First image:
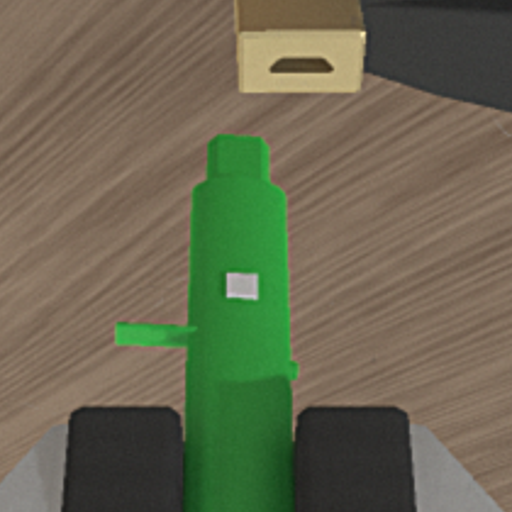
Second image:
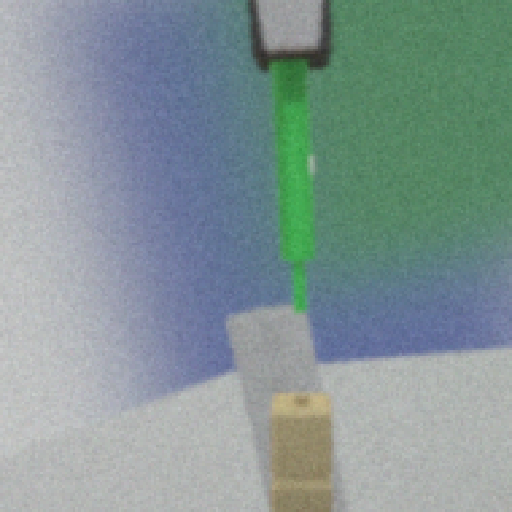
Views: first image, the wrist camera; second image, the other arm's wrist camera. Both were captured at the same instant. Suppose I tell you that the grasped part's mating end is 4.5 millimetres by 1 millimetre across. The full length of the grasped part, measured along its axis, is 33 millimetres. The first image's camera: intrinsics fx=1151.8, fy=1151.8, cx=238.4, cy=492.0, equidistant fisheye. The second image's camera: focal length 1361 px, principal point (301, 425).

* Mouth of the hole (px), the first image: (301, 65)
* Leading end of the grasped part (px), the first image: (238, 139)
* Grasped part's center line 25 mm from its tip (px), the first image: (238, 435)
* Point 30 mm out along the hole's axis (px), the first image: (334, 372)
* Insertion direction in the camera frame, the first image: [-0.03, -0.86, 0.52]
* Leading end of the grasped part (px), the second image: (301, 311)
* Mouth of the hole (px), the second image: (301, 401)
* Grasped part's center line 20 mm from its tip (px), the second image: (291, 117)
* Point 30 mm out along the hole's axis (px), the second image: (301, 102)
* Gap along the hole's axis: 8.7 mm
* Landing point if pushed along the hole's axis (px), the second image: (301, 392)
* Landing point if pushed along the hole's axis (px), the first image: (235, 66)

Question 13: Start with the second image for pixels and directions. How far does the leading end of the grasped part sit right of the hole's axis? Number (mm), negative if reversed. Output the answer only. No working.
-0.1

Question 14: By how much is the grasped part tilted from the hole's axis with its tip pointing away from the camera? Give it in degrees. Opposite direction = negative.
-2

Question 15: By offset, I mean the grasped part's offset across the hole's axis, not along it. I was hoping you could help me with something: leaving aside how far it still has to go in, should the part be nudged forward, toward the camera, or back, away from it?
forward

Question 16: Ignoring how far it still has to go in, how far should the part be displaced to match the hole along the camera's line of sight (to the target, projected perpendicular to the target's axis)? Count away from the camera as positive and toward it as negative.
-5.1 mm

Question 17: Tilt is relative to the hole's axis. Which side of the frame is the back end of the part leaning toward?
Left

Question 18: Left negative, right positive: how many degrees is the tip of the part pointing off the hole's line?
3°
